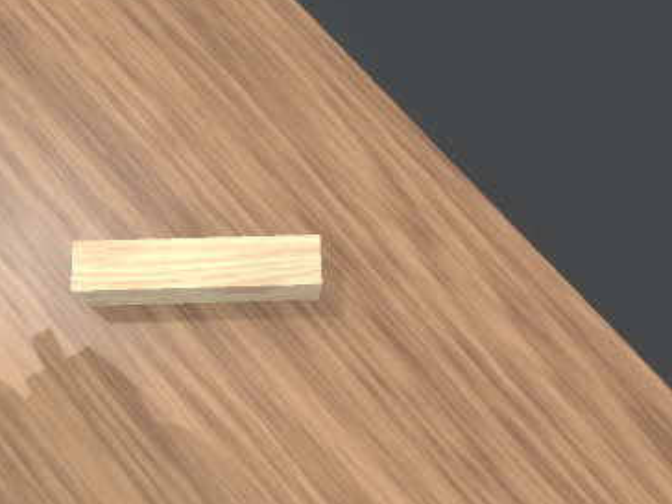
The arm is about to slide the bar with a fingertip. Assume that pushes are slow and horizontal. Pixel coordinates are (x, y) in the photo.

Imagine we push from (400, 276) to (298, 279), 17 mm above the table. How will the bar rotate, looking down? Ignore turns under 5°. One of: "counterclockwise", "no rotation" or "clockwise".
no rotation
